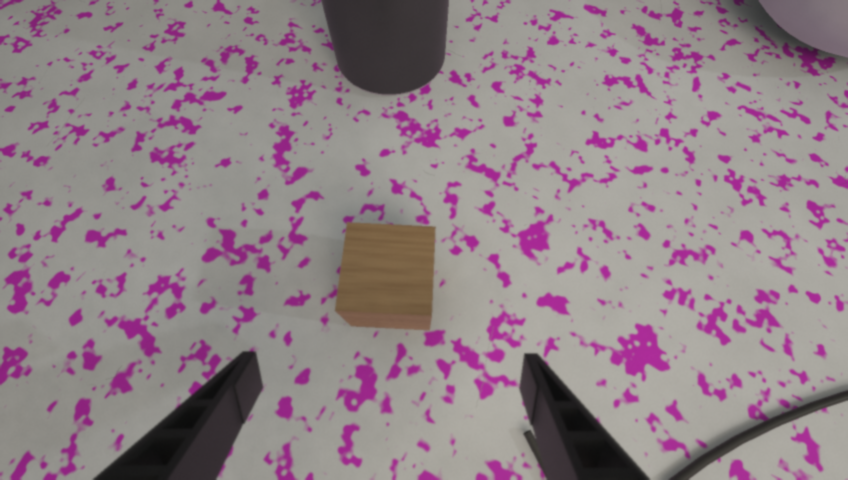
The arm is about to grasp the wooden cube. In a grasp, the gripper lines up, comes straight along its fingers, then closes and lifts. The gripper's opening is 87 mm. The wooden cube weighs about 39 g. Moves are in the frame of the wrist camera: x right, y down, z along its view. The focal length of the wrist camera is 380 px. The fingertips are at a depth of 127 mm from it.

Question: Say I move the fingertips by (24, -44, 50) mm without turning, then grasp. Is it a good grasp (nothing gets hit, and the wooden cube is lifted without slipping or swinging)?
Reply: No.
